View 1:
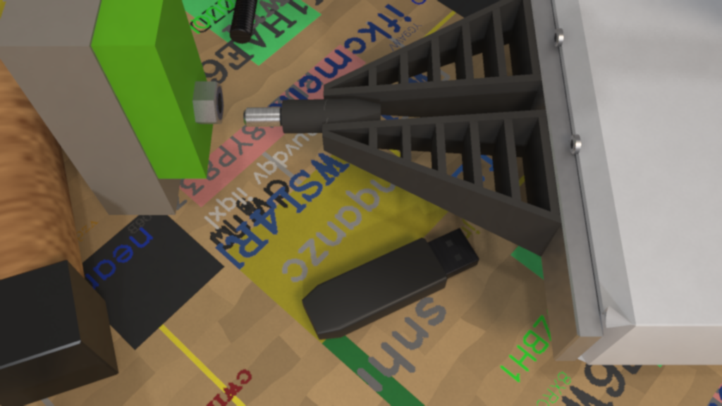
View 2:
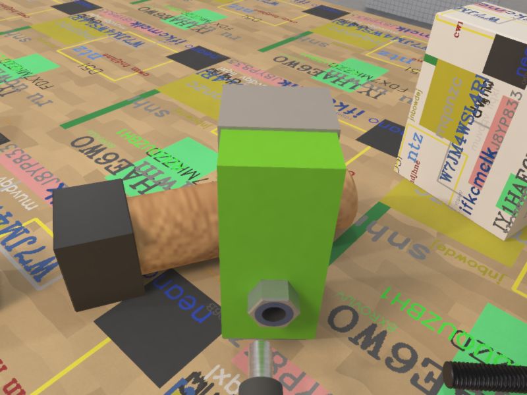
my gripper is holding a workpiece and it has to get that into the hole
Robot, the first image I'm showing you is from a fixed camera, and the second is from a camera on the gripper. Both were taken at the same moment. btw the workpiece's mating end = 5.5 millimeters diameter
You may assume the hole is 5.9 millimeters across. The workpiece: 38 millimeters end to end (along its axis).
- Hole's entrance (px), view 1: x=219, y=103
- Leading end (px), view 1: x=244, y=117
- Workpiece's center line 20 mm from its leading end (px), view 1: x=315, y=116
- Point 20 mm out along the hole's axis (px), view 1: x=291, y=103
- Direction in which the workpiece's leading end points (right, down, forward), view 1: [-1.00, 0.01, 0.01]
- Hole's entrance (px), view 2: x=274, y=314
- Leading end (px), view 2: x=260, y=343
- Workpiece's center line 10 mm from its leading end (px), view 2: x=260, y=384
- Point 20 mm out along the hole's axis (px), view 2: x=276, y=393
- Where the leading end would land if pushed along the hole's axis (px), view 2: x=260, y=319
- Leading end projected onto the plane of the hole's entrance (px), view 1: x=220, y=117
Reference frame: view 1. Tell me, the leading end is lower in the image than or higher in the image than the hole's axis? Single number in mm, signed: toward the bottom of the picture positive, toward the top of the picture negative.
3.9
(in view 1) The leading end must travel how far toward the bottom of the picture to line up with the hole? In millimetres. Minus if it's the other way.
-3.9
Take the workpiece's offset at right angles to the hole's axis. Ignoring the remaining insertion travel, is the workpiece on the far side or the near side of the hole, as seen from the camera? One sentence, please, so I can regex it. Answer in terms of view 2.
It is on the far side.
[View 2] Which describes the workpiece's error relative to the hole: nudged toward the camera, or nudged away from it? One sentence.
It's nudged away from the camera.
